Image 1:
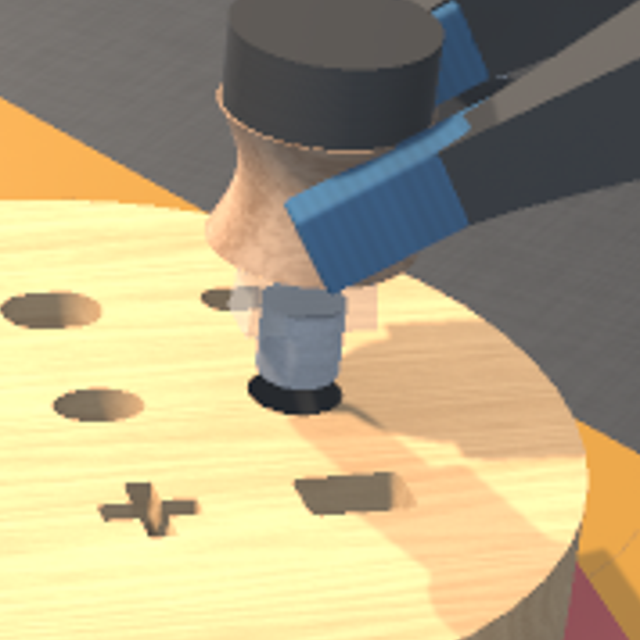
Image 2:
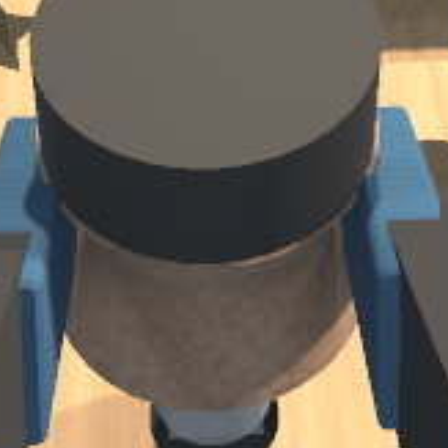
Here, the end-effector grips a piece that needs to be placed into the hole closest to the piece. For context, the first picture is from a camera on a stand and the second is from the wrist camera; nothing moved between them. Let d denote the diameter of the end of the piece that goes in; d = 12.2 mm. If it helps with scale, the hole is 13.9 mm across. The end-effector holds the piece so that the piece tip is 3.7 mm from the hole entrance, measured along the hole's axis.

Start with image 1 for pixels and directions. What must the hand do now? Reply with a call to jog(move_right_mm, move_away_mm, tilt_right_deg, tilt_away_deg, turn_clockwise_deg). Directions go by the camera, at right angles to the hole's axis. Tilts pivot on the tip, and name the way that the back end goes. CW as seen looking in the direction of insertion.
jog(0.1, 0.1, 0, 0, 0)
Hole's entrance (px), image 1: (294, 391)
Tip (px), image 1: (296, 369)
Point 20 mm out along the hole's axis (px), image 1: (308, 269)
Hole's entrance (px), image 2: (214, 415)
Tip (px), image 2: (213, 395)
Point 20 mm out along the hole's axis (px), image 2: (212, 303)
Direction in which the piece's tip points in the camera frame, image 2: [-0.03, 0.77, 0.64]
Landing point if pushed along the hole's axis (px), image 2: (213, 415)
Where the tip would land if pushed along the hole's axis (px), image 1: (294, 391)
